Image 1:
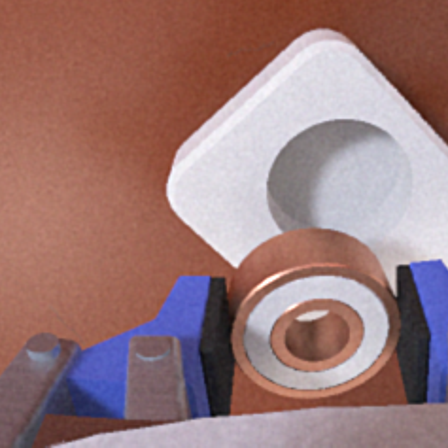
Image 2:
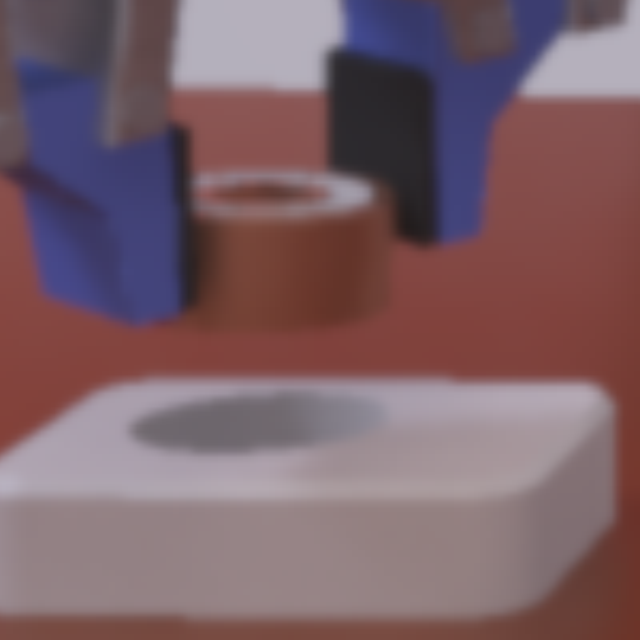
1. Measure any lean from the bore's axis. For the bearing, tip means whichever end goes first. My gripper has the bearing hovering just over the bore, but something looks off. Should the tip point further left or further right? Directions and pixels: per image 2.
Further right.

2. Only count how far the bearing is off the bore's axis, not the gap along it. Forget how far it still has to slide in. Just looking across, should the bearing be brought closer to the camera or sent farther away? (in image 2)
farther away

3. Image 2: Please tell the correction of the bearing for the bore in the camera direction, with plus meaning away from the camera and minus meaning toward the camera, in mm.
+14.7 mm

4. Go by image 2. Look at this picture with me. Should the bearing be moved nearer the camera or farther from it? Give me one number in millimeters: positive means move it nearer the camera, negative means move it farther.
-14.7 mm
